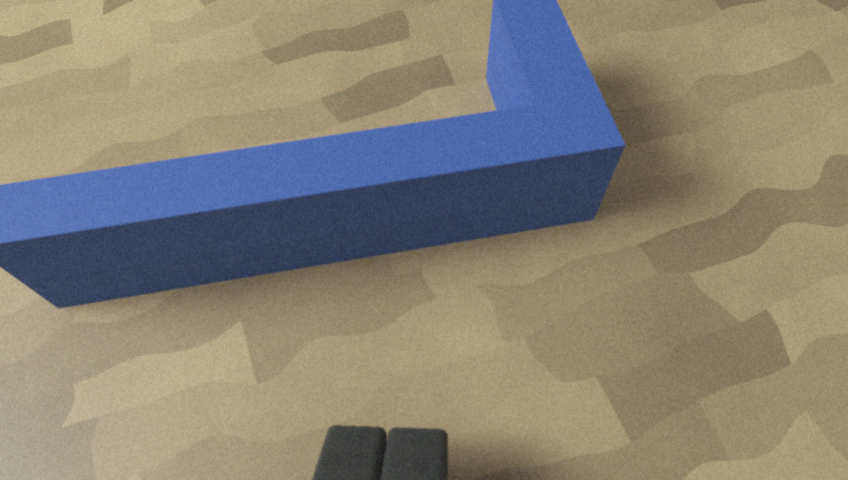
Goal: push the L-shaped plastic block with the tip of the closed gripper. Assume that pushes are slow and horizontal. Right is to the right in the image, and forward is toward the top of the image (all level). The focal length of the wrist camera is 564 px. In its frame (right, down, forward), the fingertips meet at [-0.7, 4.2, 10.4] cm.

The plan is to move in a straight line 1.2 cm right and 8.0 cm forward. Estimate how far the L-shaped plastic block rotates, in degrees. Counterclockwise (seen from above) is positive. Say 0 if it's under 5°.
14

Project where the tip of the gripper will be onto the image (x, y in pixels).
[445, 138]

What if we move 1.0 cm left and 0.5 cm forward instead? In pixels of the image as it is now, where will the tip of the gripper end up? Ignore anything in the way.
[334, 442]

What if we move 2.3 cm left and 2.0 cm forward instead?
[279, 367]

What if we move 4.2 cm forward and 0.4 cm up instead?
[393, 259]
